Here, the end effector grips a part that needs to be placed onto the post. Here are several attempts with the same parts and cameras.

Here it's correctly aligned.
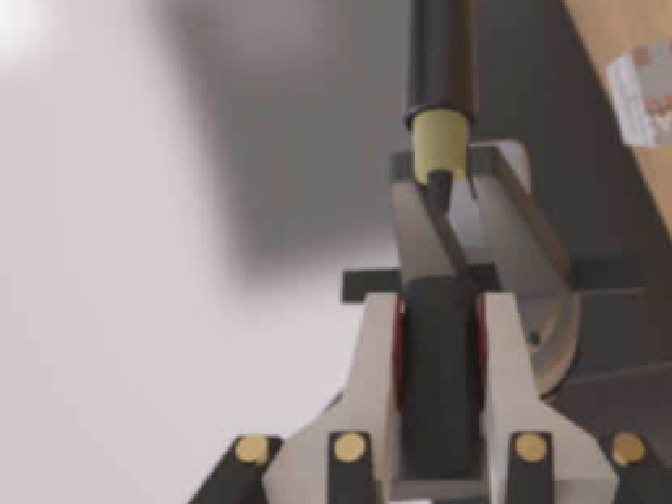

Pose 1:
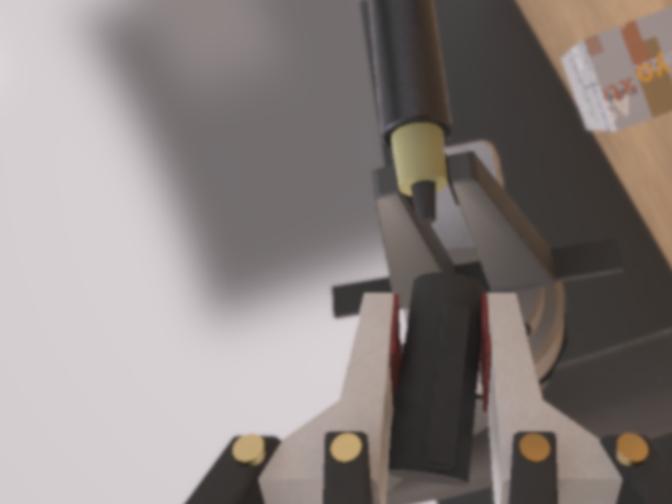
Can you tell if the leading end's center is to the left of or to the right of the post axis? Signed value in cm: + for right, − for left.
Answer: 0.30
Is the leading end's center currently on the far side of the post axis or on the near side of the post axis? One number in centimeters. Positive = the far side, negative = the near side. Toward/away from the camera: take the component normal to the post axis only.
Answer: -0.66
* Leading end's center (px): [449, 286]
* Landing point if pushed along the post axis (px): [439, 209]
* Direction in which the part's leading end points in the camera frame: [0.12, -0.83, 0.55]

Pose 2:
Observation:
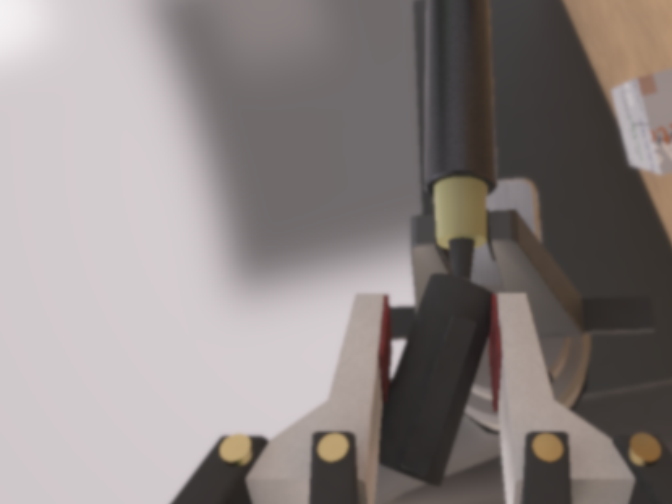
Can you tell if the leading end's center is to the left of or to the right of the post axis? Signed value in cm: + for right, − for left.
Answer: 0.06
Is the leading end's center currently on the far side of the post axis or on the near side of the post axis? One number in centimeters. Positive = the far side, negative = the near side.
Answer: -1.13
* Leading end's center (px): [465, 287]
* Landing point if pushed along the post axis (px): [464, 265]
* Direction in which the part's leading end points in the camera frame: [0.34, -0.86, 0.38]

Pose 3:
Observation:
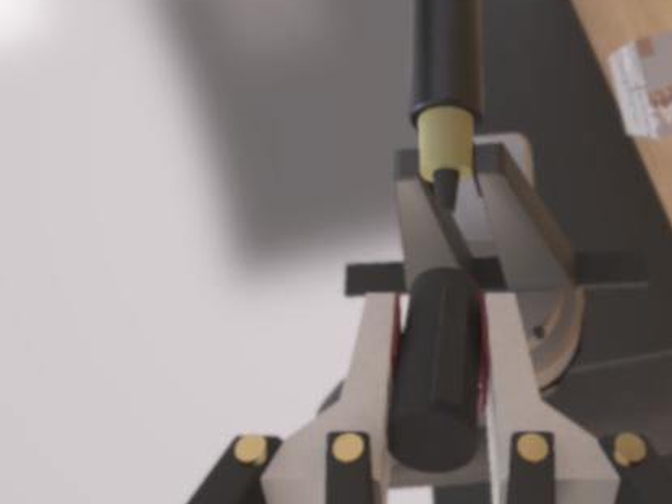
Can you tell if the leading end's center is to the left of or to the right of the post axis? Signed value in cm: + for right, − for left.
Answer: -0.02
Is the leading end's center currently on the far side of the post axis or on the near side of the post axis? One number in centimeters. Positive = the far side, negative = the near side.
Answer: 0.54
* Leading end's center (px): [445, 294]
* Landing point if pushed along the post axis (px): [445, 219]
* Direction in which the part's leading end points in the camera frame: [0.08, -0.48, 0.88]

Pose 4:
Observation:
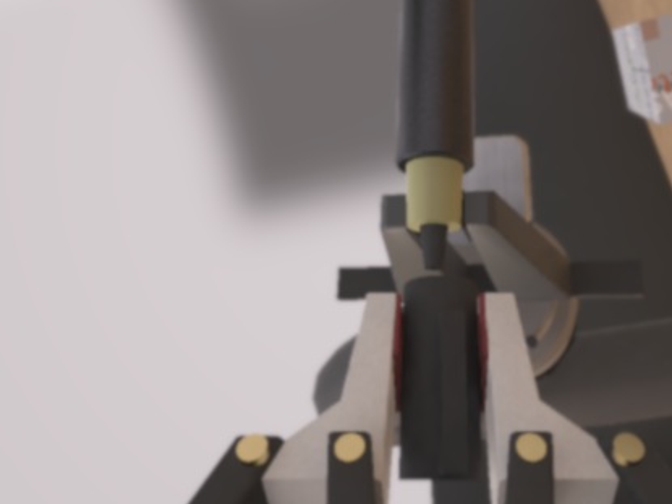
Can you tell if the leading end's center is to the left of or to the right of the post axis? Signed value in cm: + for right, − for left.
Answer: 0.16
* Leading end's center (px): [440, 285]
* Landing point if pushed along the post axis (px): [440, 268]
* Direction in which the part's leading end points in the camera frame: [0.00, -0.88, 0.47]
